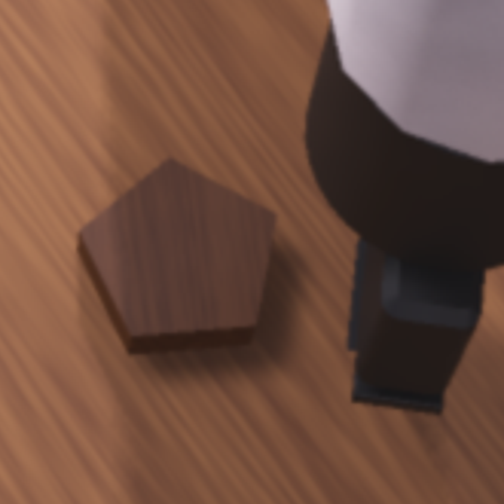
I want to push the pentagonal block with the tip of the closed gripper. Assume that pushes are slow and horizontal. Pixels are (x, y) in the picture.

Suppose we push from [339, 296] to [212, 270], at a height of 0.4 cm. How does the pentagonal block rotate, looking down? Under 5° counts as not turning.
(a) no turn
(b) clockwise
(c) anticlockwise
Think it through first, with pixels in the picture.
In the picture, it goes mostly left.
The center of mass is at [180, 262]. Projected to the push's height, it's at [179, 266].
The push's line passes through the center of mass.
Pushing left, through the center of mass, slides it with almost no turn.
Answer: a
